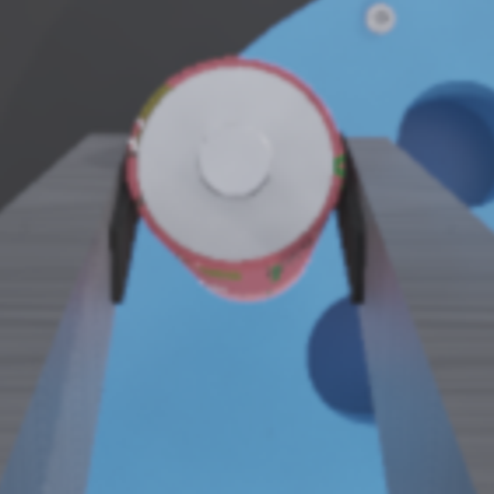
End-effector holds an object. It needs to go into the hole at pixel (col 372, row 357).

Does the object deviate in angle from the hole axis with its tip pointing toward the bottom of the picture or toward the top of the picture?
Down

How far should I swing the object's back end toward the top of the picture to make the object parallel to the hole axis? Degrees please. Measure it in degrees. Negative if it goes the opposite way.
-2

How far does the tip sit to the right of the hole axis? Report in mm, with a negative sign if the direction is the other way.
-20.0

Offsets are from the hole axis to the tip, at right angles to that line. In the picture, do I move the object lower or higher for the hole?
Move it lower in the picture.

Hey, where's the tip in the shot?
(247, 234)

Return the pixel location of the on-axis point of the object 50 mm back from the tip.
(239, 186)

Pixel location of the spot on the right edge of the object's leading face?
(314, 233)

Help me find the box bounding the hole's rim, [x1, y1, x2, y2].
[306, 290, 438, 425]

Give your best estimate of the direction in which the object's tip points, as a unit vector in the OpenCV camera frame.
[0.02, 0.17, 0.99]

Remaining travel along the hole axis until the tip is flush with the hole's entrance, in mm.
Can't tell exactly when looking along the axis: about 13 to 34 mm. A look from the side would help.

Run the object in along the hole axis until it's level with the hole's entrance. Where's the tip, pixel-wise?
(245, 244)

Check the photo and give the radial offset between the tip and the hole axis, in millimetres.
26.7 mm
